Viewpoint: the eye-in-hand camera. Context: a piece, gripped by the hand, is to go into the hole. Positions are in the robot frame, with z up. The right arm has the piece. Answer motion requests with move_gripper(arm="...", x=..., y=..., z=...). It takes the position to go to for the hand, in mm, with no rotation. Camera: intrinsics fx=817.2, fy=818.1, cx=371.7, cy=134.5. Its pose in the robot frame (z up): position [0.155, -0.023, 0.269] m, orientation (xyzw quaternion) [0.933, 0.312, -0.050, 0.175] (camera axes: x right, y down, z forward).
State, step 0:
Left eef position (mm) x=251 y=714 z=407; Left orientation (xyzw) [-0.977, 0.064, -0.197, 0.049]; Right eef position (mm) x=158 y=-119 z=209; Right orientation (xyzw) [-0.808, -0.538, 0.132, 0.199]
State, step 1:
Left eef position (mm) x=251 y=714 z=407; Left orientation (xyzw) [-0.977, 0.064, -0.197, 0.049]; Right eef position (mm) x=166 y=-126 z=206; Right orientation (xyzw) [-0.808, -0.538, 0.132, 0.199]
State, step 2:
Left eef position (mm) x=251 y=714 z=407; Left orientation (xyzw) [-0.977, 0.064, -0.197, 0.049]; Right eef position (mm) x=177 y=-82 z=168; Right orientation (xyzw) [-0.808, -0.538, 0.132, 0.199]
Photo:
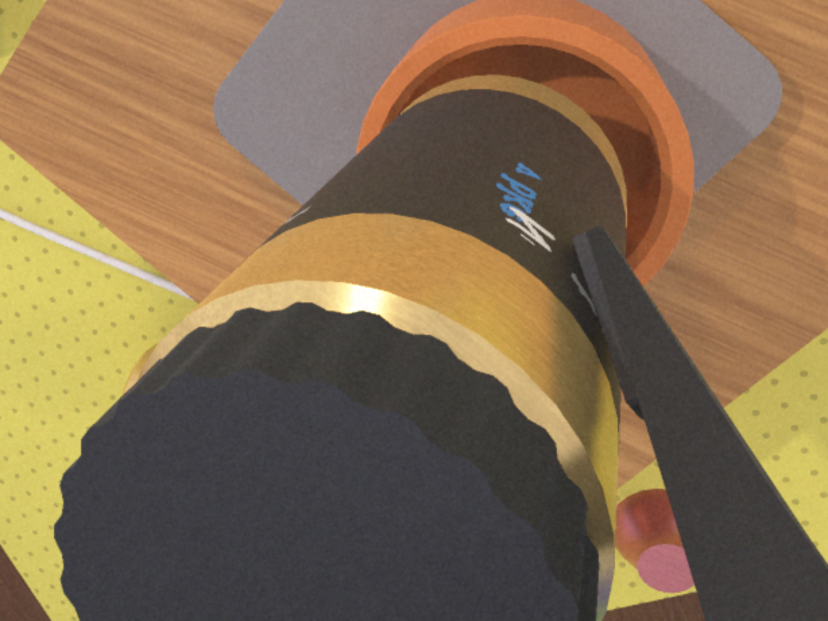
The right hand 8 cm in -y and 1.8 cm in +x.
move_gripper(arm="right", x=195, y=-162, z=168)
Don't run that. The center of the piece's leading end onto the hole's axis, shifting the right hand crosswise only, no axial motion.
move_gripper(arm="right", x=179, y=-77, z=168)
